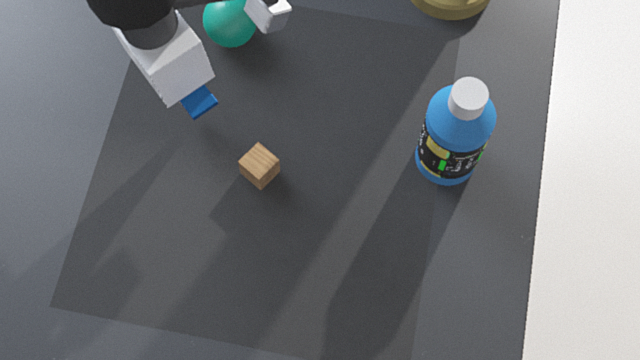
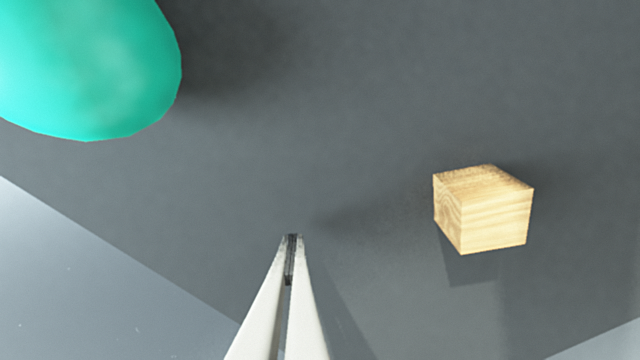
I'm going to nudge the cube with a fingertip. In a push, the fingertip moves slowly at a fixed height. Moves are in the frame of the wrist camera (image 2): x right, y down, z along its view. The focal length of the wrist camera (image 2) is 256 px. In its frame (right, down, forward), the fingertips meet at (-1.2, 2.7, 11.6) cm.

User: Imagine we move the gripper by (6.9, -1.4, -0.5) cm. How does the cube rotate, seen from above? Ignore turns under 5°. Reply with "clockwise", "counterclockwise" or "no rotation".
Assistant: no rotation

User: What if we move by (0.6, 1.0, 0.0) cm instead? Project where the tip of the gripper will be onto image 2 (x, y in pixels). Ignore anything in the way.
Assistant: (307, 260)

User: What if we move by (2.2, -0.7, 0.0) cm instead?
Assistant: (342, 222)

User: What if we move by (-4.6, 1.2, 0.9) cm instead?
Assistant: (200, 258)

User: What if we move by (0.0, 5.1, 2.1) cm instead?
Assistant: (297, 325)

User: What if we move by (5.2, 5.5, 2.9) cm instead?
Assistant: (390, 324)
